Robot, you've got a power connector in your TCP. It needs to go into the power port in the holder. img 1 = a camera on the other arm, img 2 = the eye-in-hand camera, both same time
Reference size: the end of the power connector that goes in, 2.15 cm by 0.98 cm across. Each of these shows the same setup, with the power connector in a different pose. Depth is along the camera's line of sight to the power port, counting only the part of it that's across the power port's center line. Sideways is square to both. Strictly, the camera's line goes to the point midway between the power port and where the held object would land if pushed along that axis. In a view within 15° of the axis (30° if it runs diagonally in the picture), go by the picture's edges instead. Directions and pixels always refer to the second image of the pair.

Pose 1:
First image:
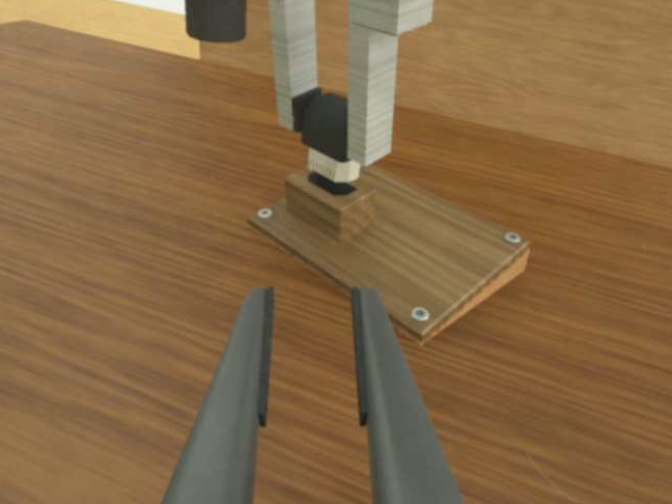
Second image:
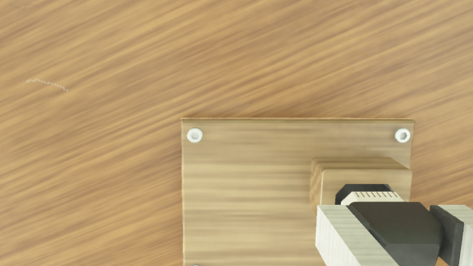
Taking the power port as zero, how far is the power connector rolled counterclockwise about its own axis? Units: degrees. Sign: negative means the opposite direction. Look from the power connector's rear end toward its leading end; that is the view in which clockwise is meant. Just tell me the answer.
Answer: 0
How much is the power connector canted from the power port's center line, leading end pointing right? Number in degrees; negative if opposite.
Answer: 5
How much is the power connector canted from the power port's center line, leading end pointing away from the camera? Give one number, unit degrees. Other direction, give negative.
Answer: -5
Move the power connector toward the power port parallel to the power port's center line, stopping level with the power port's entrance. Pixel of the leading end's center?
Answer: [365, 197]

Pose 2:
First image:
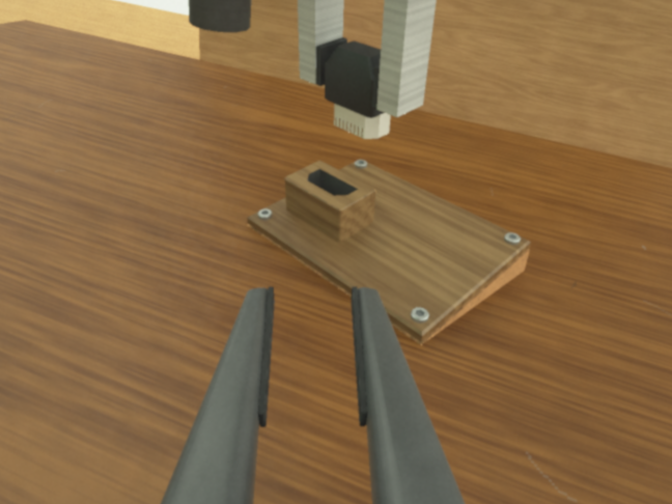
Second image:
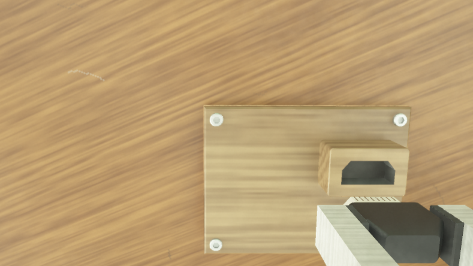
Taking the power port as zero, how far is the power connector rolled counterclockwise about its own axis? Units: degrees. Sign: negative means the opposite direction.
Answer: 0
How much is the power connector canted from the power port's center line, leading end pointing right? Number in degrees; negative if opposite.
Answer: 0
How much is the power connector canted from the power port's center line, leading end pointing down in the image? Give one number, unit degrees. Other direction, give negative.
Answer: 0
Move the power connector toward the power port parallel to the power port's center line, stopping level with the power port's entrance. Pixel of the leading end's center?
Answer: [346, 186]

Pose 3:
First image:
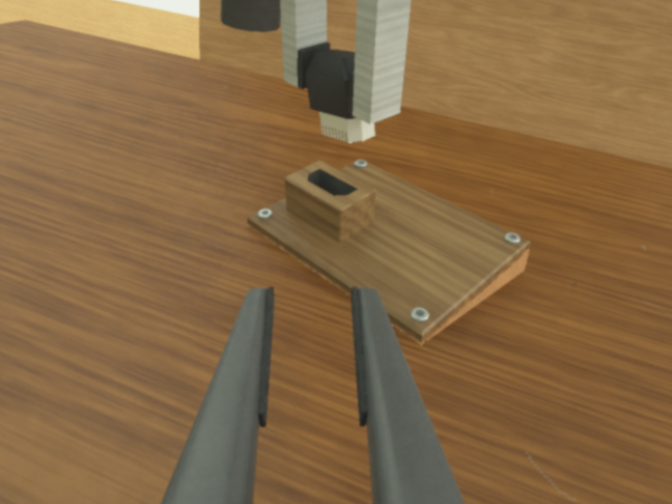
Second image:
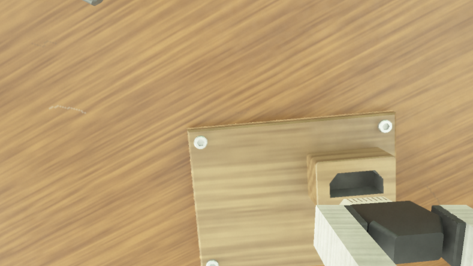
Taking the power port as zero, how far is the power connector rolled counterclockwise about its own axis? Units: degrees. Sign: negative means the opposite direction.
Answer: -5
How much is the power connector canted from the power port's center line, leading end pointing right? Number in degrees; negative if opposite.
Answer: -10
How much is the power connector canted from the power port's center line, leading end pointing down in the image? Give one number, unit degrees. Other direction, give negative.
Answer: 1
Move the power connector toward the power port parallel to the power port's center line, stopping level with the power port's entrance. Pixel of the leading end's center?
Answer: [341, 188]

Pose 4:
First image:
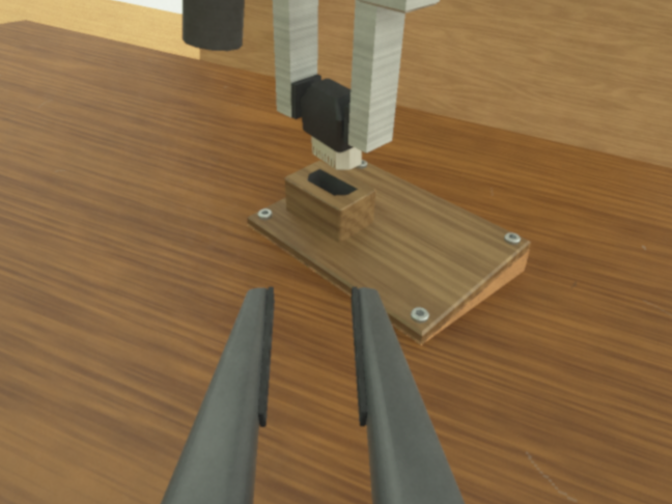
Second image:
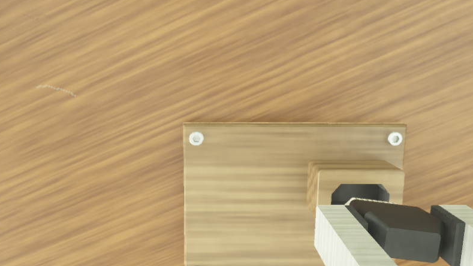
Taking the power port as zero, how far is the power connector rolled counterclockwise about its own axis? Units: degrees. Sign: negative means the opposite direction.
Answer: -7
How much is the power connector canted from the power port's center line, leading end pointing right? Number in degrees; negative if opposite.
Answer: 0
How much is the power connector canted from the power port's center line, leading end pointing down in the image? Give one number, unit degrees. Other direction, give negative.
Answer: 4
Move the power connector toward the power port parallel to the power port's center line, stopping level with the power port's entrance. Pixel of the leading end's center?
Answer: [359, 202]

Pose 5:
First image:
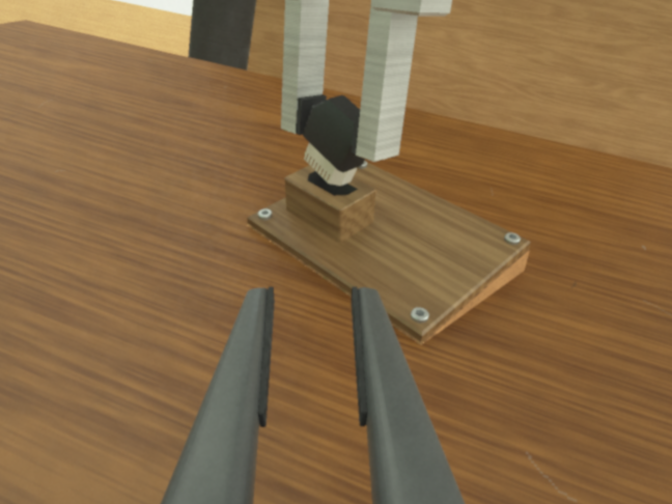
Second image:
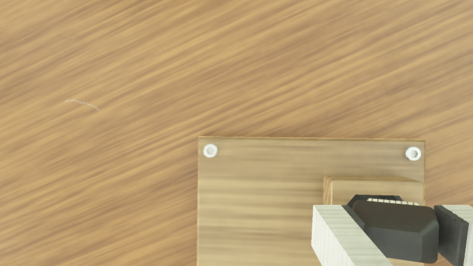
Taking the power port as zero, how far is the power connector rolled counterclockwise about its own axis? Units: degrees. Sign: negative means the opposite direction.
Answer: 0
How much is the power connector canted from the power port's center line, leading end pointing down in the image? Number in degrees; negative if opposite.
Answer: -15
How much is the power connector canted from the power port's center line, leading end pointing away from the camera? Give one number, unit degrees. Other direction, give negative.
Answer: 14
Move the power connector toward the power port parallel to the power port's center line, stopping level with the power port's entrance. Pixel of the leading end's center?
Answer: [386, 210]
